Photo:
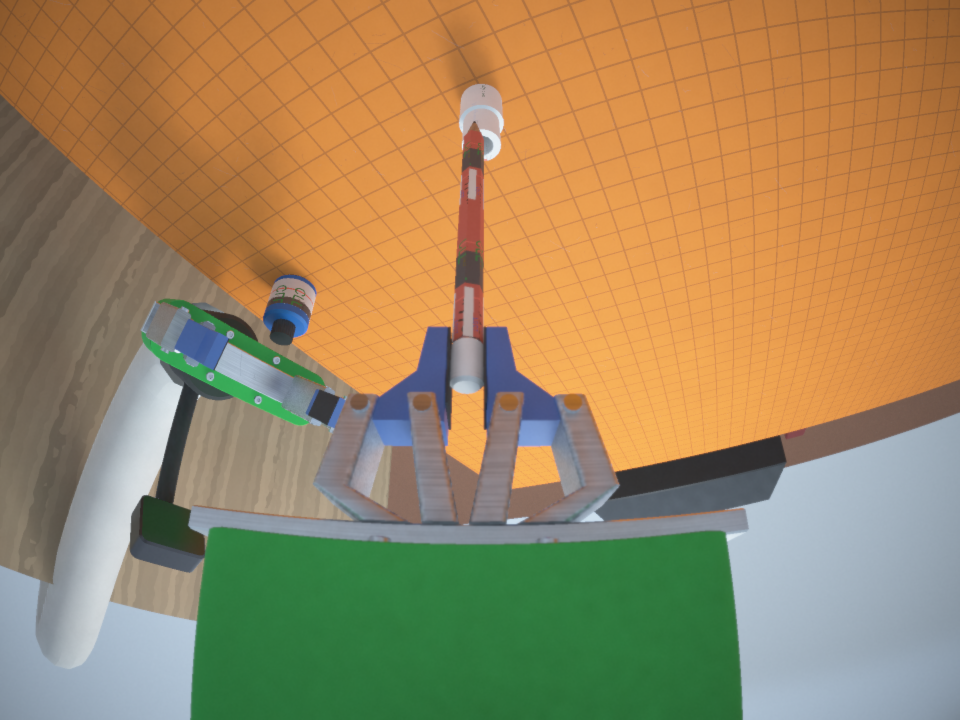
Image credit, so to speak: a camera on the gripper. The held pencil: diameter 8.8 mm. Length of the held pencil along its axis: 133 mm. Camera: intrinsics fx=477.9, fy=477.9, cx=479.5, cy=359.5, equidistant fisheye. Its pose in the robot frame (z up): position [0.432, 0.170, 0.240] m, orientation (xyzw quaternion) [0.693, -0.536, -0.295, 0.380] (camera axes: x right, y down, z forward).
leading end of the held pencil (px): (474, 121)
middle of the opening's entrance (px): (481, 145)
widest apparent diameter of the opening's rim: 24 px
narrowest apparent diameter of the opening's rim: 19 px
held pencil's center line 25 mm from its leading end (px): (473, 150)
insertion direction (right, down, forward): [0.00, -0.84, 0.54]
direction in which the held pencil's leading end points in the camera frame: [0.01, -0.84, 0.54]

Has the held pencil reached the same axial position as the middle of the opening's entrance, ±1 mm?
yes
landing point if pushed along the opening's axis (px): (474, 121)
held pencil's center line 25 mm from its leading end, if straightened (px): (473, 150)

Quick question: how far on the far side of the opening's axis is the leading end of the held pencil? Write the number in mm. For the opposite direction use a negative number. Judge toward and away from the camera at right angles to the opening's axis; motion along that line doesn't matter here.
-13.1

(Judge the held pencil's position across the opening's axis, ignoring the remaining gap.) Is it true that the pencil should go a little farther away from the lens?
Yes

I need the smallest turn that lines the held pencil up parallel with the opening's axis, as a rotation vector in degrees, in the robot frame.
[0, 0, 0]

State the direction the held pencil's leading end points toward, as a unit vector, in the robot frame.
[0.00, -0.01, -1.00]

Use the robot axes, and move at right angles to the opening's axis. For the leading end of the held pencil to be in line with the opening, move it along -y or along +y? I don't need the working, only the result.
-y

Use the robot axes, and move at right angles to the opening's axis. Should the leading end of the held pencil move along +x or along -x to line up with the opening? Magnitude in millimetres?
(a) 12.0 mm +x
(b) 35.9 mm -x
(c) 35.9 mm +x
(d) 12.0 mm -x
d
